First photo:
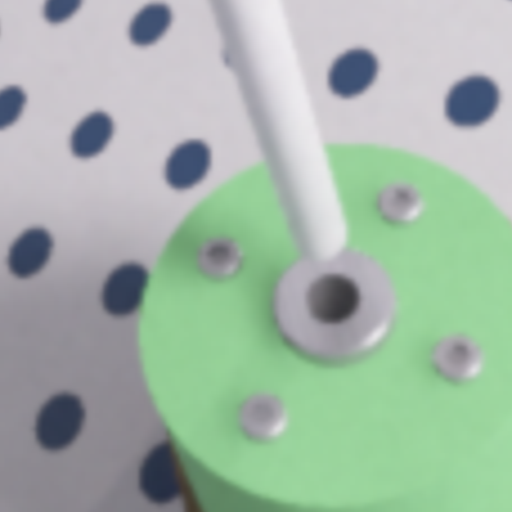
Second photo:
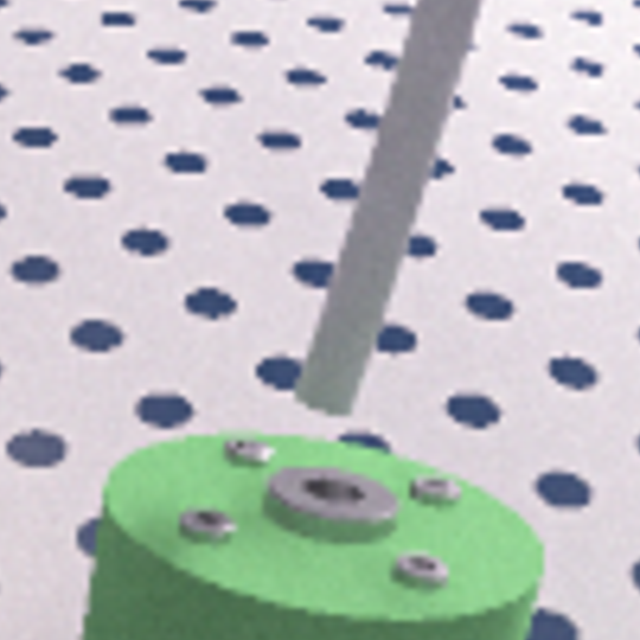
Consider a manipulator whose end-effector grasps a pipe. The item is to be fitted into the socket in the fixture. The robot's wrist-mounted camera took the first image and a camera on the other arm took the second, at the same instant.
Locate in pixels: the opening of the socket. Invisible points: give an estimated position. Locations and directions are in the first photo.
(332, 298)
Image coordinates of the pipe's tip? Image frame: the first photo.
(318, 234)
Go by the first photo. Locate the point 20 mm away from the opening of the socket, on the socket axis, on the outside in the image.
(303, 199)
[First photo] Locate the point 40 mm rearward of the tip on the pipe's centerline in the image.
(261, 56)
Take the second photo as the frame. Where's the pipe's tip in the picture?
(323, 402)
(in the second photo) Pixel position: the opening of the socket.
(333, 490)
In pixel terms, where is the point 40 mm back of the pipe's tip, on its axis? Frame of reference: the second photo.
(442, 26)
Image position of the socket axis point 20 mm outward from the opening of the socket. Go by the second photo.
(367, 305)
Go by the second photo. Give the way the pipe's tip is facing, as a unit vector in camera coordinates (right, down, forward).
[-0.23, 0.92, 0.31]
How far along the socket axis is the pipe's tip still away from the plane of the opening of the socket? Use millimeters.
8.9 mm
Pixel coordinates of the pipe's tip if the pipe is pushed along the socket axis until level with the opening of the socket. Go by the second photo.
(308, 483)
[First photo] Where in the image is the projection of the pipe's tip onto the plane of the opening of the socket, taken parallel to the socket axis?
(331, 277)
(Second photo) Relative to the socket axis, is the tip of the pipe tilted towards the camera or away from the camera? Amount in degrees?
away, 1 degree
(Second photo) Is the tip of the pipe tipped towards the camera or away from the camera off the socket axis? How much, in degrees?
away, 1 degree
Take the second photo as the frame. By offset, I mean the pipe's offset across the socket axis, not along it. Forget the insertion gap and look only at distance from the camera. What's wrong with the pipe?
Too far from the camera.
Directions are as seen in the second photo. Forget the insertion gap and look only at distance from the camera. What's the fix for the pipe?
Move it toward the camera.
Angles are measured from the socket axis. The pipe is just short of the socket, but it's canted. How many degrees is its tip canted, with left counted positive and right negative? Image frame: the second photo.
+8°
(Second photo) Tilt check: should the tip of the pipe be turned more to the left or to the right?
right
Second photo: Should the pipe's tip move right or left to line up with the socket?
right
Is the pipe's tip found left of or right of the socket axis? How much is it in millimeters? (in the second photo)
left, 2.7 mm
